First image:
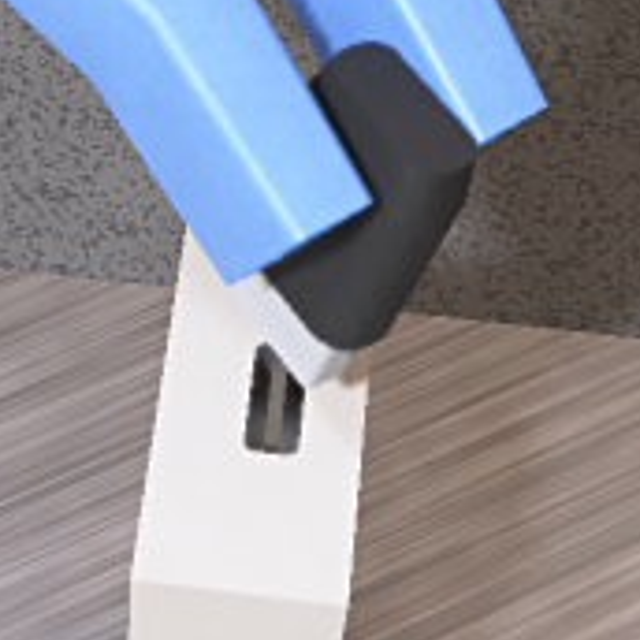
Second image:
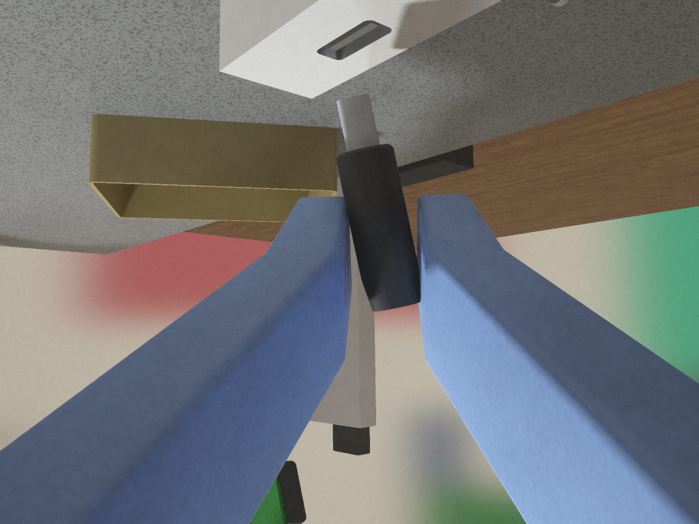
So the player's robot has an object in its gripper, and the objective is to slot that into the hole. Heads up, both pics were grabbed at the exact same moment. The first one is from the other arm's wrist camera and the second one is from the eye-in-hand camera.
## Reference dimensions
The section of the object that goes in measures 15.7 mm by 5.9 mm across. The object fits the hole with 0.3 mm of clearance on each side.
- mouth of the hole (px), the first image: (276, 398)
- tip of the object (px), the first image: (284, 331)
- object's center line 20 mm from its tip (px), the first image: (343, 220)
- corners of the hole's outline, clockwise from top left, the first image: (256, 341), (310, 347), (298, 457), (242, 450)
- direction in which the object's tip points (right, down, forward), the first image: [-0.21, 0.56, 0.80]
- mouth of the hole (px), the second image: (353, 41)
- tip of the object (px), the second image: (353, 105)
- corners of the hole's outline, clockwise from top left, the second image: (313, 52), (368, 18), (395, 29), (339, 61)
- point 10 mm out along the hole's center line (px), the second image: (353, 91)
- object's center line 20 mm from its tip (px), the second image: (376, 209)
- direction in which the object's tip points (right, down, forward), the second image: [-0.21, -0.98, -0.02]
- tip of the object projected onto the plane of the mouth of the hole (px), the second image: (353, 41)
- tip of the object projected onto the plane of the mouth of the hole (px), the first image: (276, 398)
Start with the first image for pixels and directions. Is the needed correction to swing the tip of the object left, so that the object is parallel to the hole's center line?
no
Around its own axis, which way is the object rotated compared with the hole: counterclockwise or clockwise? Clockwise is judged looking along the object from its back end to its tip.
counterclockwise
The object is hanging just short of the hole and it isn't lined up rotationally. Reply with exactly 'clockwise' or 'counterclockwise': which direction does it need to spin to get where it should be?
clockwise
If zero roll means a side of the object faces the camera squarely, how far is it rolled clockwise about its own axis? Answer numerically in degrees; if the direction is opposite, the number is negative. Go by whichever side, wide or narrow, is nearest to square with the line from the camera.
31
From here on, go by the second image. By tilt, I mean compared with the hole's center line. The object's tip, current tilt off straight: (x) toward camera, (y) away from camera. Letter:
x
